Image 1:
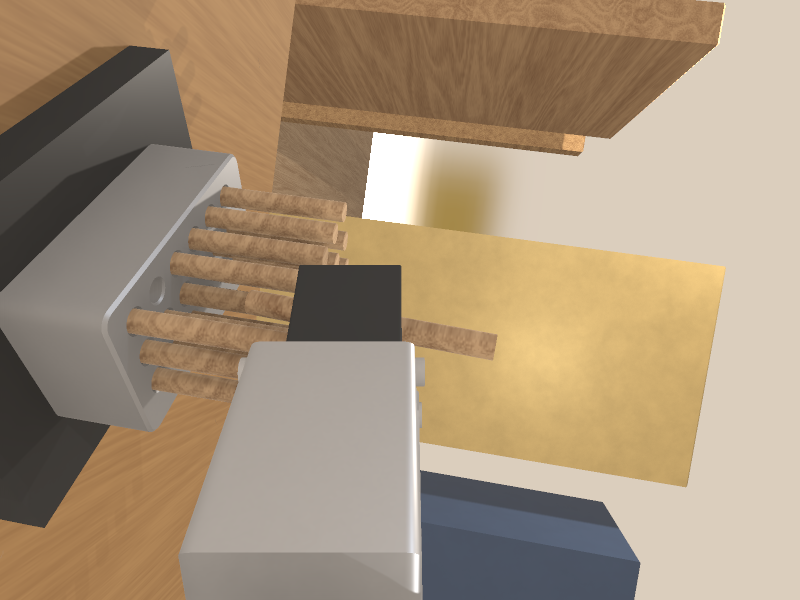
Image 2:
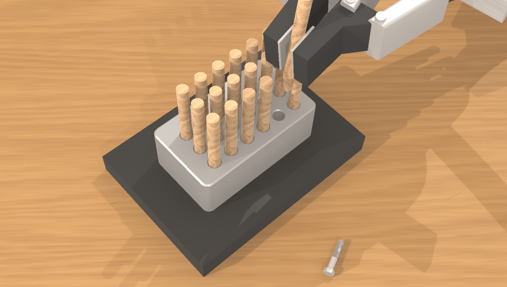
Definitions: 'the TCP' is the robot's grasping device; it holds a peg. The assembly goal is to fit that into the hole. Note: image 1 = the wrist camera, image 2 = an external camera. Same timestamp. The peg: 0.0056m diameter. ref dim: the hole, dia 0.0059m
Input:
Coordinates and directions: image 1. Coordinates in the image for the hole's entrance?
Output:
x=157, y=290

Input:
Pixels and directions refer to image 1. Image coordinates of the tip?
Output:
x=250, y=301

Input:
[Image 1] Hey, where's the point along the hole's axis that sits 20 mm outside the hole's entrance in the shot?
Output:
x=239, y=303

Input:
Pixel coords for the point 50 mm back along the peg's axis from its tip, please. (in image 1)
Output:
x=470, y=342

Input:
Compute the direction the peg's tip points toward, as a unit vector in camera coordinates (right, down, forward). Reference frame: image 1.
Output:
[-0.97, -0.17, 0.16]

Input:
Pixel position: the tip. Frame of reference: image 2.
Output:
x=286, y=86

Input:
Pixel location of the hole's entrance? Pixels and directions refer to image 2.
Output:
x=278, y=115

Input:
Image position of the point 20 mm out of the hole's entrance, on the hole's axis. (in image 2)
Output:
x=281, y=89

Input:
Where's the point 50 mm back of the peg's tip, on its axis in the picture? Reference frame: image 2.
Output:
x=304, y=5

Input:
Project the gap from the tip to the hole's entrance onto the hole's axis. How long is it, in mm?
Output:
23.4 mm

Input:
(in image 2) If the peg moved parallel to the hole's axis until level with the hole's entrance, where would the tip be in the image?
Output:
x=283, y=116

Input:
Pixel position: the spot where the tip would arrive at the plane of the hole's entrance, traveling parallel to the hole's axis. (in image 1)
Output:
x=152, y=287

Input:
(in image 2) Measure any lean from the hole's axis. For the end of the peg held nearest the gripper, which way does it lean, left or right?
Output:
right

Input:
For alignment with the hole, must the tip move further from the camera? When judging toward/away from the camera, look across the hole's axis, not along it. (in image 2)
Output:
Yes

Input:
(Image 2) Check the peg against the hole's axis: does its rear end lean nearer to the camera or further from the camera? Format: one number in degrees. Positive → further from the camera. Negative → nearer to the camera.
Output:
2

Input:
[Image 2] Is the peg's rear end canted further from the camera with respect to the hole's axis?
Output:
Yes
